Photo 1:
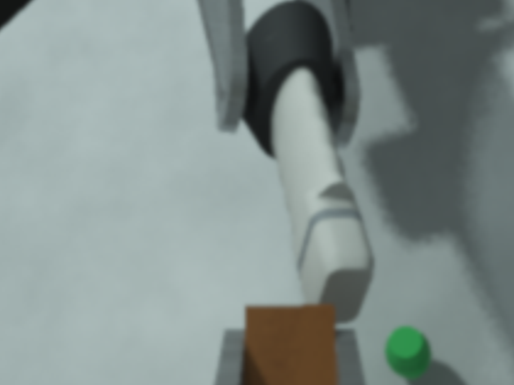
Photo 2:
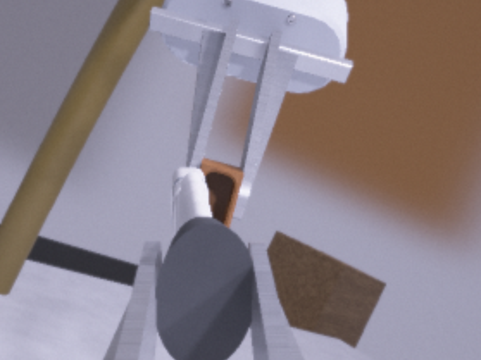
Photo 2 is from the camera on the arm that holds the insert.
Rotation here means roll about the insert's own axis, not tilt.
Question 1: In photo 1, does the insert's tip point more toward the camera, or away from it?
Toward
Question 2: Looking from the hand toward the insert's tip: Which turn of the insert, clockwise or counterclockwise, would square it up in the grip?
Counterclockwise
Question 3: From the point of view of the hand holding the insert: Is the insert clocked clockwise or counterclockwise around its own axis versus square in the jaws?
Clockwise
